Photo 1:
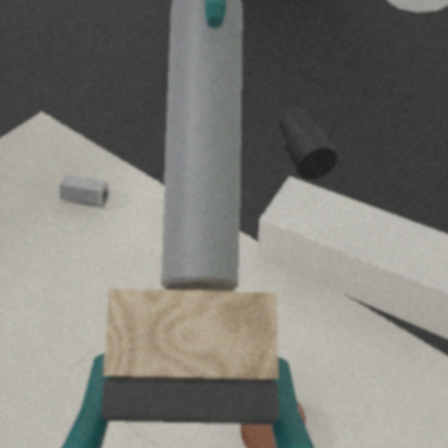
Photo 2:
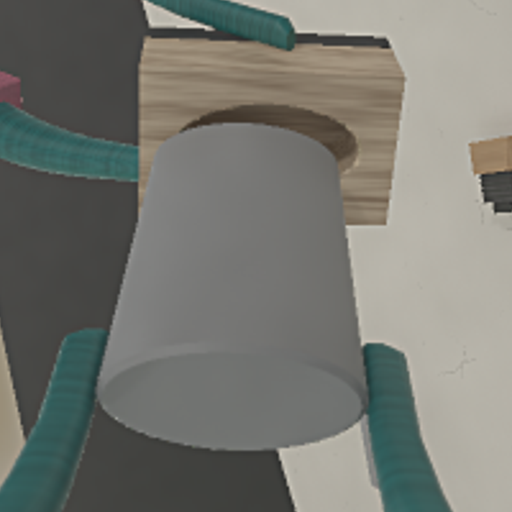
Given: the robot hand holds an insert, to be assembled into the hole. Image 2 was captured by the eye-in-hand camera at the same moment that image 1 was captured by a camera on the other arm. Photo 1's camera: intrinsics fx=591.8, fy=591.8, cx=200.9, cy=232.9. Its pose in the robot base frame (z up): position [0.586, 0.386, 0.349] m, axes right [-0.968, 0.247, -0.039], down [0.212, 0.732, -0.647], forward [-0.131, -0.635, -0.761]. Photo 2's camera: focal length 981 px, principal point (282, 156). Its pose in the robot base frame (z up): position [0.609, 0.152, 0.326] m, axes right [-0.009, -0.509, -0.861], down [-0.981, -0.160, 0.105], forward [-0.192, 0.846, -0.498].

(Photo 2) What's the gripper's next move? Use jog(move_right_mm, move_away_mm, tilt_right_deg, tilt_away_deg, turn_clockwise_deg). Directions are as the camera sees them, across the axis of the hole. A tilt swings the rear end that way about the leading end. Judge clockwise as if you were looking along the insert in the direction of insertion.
jog(4.4, -0.8, 3, 0, 0)
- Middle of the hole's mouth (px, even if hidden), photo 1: (192, 306)
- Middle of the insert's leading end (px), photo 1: (199, 289)
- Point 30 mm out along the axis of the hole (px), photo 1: (195, 182)
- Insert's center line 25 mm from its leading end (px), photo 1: (202, 181)
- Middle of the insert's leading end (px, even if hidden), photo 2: (246, 163)
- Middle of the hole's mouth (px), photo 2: (268, 149)
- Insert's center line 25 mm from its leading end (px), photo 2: (242, 230)
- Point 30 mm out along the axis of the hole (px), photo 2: (277, 229)
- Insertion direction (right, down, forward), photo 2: [-0.06, -0.44, 0.90]
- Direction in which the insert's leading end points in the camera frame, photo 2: [-0.01, -0.44, 0.90]
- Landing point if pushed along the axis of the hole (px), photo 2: (246, 155)
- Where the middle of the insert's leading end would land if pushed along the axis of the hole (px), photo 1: (199, 304)
